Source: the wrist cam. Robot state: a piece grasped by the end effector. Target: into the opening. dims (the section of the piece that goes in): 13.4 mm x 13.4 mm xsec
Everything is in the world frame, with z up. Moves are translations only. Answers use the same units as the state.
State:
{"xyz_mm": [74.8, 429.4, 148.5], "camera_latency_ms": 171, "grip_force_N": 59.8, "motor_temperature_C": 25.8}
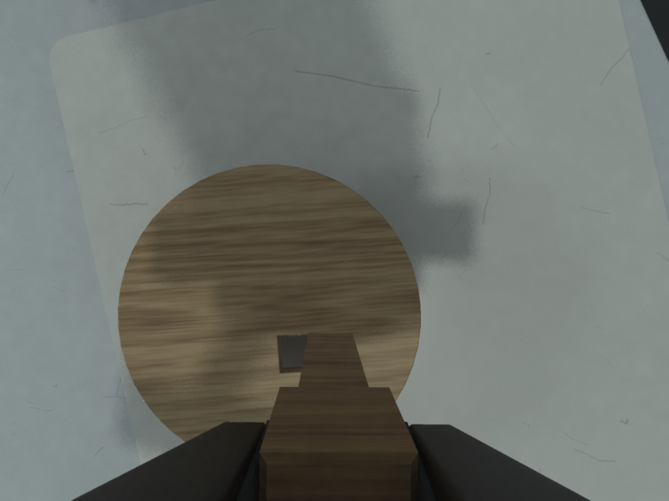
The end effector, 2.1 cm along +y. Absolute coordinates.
[74.8, 450.4, 148.5]
